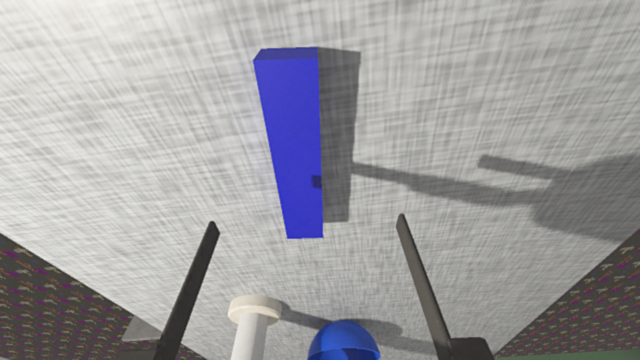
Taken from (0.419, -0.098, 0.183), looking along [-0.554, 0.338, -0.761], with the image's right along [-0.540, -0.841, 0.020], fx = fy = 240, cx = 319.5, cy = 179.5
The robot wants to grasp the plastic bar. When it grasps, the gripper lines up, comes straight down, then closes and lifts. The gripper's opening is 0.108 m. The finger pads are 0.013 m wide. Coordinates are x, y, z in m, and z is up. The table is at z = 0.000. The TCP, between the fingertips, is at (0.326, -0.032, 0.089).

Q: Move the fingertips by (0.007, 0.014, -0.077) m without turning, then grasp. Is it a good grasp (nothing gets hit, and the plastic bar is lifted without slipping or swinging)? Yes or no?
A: Yes

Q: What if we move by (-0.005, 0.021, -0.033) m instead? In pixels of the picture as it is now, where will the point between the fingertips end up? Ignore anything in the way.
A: (289, 202)

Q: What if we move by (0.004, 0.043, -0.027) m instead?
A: (257, 212)

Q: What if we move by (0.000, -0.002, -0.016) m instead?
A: (310, 202)

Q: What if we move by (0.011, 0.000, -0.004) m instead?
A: (296, 207)
